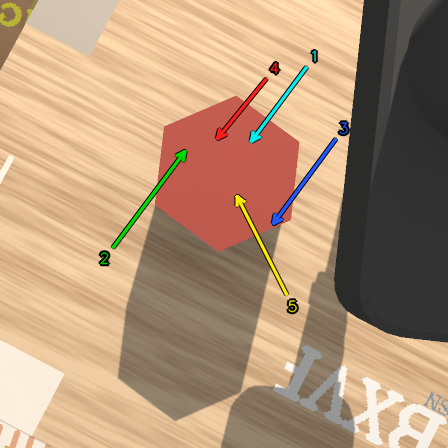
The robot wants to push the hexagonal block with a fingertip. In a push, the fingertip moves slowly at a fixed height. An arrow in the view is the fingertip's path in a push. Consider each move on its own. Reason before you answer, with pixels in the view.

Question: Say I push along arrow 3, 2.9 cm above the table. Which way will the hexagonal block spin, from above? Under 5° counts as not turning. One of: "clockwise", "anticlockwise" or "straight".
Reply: Center of mass: (227, 178)
Path: (335, 139) to (273, 223)
Looking along the push, its line passes 2.7 cm left of the center of mass.
Pushing on the left turns it clockwise.
Answer: clockwise

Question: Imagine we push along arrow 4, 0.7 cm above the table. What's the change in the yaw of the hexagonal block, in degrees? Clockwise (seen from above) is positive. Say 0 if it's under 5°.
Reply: Center of mass: (227, 178)
Path: (265, 79) to (217, 138)
Looking along the push, its line passes 1.6 cm right of the center of mass.
Pushing on the right turns it counterclockwise.
Answer: -27
